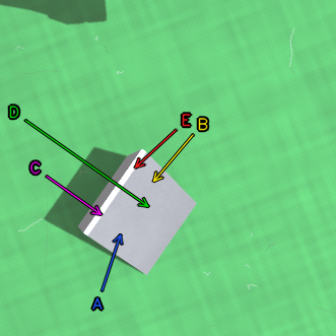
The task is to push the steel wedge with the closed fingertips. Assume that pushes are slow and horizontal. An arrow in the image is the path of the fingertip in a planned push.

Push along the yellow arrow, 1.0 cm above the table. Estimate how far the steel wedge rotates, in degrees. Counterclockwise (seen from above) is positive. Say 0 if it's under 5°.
0
